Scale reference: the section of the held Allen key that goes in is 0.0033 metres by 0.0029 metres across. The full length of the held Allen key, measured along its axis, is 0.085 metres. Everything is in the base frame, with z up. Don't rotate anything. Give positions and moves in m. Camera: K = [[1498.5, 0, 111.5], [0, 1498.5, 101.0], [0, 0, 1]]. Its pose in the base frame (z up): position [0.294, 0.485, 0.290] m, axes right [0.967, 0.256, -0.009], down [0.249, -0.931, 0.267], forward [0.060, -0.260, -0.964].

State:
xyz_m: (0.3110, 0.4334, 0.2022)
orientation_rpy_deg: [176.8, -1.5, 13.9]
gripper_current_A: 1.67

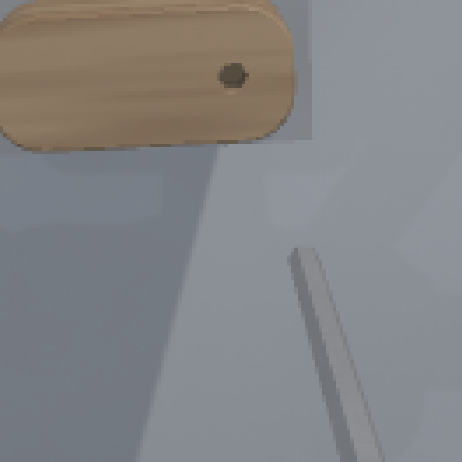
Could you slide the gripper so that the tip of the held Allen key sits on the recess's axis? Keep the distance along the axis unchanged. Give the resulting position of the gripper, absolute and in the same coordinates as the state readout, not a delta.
(0.3044, 0.4403, 0.2022)
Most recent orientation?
[176.8, -1.5, 13.9]
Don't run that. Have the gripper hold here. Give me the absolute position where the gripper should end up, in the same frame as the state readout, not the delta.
(0.3110, 0.4334, 0.2022)
